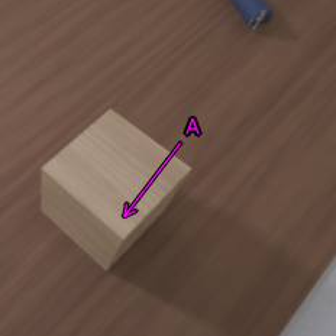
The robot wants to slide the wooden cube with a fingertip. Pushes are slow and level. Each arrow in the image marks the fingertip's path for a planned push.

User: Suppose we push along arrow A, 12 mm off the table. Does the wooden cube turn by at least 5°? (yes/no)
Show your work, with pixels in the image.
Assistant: The push goes from (180, 143) to (124, 216).
In the image, it goes mostly down.
The center of mass is at (108, 191). Projected to the push's height, it's at (105, 201).
The push's line passes right of the center of mass.
Pushing down, right of the center of mass, turns it clockwise.
Answer: yes
